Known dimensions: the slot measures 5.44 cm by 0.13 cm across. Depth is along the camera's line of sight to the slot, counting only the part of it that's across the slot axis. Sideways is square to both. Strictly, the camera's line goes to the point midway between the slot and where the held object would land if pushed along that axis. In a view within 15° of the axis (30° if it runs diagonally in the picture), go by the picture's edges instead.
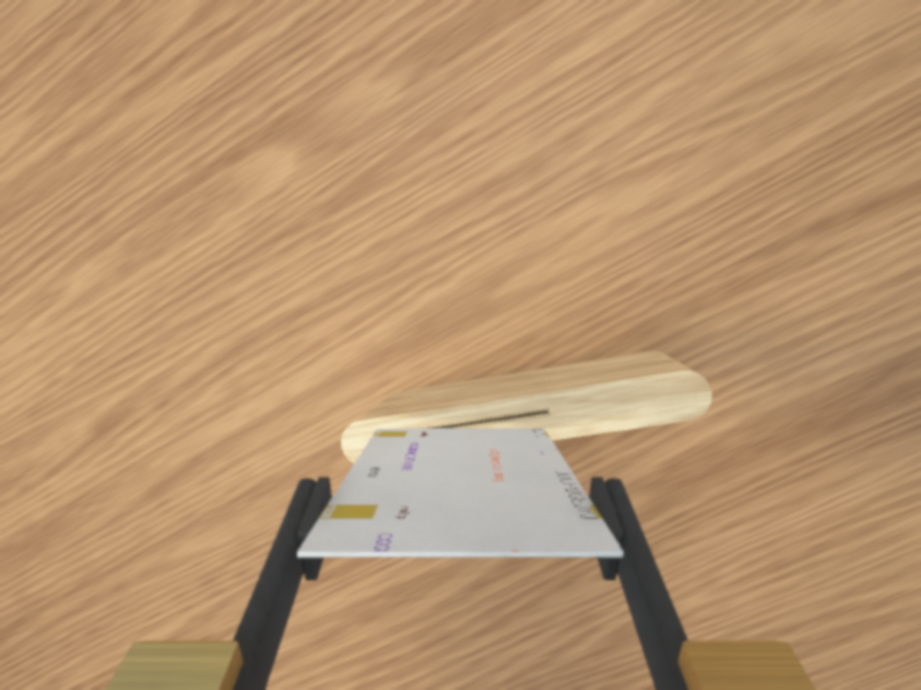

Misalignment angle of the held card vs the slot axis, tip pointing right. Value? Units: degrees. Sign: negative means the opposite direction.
-6

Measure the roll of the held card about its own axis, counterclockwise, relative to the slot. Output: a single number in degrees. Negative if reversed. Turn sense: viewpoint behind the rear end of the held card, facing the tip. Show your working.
Across its tip, its midline runs from [381, 429] to [539, 429]
Matched to the slot, that would run from [382, 443] to [538, 414]
So it's rolled about 11° clockwise
Final answer: -11

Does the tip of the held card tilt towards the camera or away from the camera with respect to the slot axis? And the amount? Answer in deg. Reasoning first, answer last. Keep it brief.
Tip at [460, 429]
50 mm back along its center line: [460, 481]
If it were straight, that would be at [430, 487]
The difference has a component of 17.9 px towards the camera
At about 4.07 px/mm, that's 17.9 / 4.07 = 4.4 mm
Its rear end leans asin(4.4 / 50) = 5° that way, so its tip points away from the camera
Final answer: 5 degrees away

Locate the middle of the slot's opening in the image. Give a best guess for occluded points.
[467, 424]

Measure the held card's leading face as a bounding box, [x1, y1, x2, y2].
[381, 427, 539, 430]

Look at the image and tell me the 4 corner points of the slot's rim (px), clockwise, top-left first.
[392, 433], [544, 410], [545, 414], [392, 437]

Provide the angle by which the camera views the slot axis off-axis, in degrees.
17

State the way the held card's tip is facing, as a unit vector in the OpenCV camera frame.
[0.00, -0.09, 1.00]

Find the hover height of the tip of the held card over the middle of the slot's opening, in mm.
6.7

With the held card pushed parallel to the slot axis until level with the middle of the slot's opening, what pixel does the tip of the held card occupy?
[463, 423]
